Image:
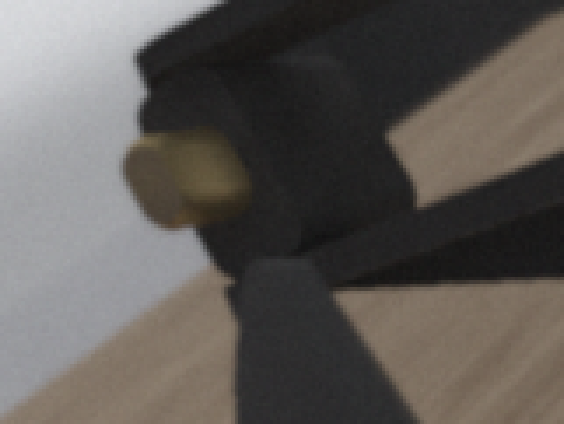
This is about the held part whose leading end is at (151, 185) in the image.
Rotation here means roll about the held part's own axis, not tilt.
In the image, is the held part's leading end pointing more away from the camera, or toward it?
Toward
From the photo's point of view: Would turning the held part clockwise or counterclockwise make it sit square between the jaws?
Clockwise
